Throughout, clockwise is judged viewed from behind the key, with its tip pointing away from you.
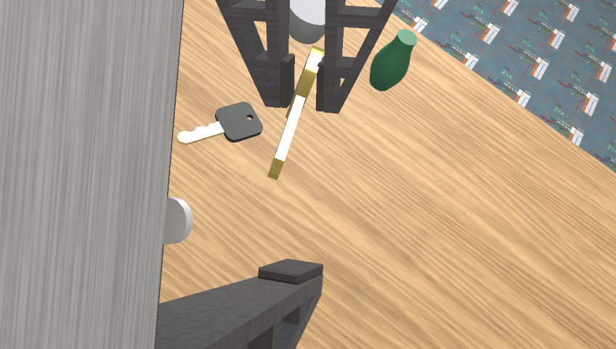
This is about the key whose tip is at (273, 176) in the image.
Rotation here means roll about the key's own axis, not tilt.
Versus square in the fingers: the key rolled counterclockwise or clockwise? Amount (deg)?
21 degrees counterclockwise

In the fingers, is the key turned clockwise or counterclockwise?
counterclockwise
